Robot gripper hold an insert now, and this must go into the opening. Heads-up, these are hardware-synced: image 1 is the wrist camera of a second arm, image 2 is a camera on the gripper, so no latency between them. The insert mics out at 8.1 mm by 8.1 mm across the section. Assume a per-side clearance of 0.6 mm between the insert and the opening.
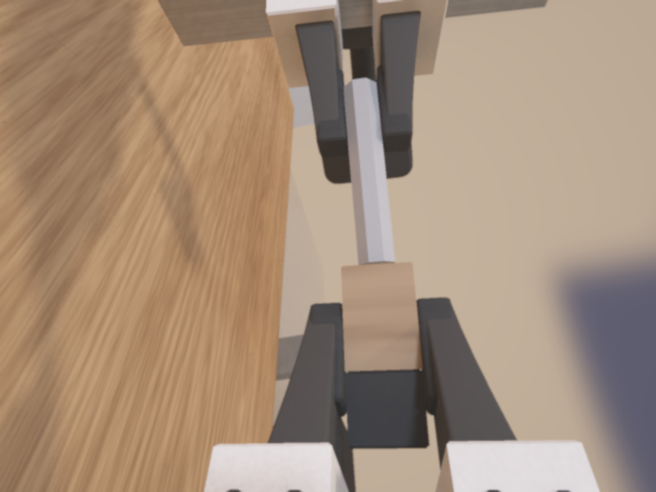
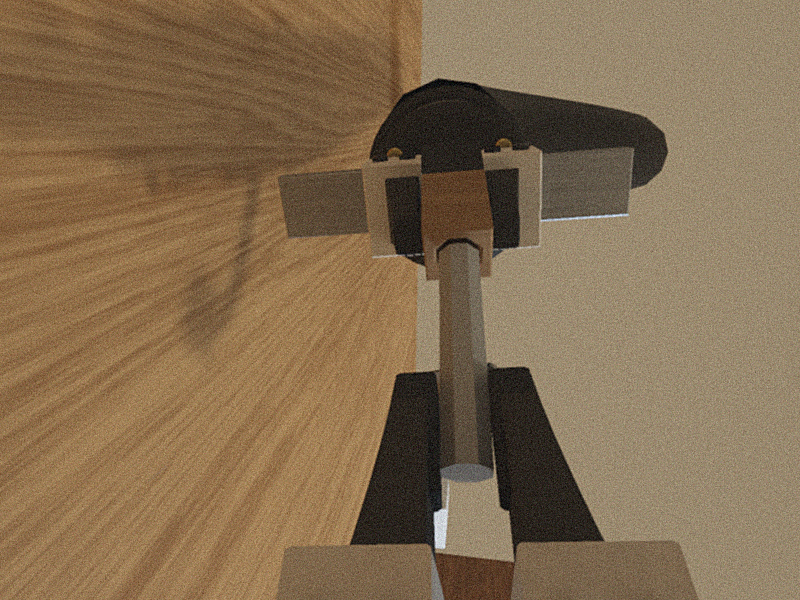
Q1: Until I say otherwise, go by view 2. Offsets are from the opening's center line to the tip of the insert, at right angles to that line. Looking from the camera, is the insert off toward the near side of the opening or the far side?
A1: Near side
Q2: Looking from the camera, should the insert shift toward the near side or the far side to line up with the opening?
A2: Far side
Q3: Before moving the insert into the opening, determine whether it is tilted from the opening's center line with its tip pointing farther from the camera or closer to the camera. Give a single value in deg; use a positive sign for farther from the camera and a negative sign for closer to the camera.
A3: -4
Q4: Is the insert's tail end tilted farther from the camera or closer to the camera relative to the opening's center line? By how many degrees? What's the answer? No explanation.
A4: farther, 4°
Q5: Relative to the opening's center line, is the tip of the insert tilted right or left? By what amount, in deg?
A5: right, 2°
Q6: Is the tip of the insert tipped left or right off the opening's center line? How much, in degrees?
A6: right, 2°
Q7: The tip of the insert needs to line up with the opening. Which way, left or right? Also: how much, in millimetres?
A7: left, 0.1 mm
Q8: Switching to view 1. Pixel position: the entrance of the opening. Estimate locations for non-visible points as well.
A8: (376, 271)
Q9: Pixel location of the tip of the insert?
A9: (376, 264)
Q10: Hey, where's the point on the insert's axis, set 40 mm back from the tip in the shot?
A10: (361, 107)
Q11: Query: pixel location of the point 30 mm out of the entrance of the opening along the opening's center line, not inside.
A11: (368, 151)
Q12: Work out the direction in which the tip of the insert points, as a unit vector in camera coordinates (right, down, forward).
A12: [0.07, 0.97, -0.23]
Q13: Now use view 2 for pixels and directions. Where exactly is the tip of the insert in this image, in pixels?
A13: (458, 257)
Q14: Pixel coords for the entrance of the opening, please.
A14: (458, 256)
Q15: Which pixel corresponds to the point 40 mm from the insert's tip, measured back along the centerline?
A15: (465, 441)
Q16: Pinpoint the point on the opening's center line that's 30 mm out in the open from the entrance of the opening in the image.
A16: (467, 374)
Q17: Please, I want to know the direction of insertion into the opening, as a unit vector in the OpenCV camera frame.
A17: [0.02, -0.74, 0.67]
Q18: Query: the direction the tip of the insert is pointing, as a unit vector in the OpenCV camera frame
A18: [0.04, -0.79, 0.61]
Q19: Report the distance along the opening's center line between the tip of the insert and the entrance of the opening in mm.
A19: 2.0 mm
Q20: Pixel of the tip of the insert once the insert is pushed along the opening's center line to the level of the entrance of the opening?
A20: (458, 250)
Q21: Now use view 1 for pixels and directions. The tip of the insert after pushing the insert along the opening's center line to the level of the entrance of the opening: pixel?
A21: (377, 273)
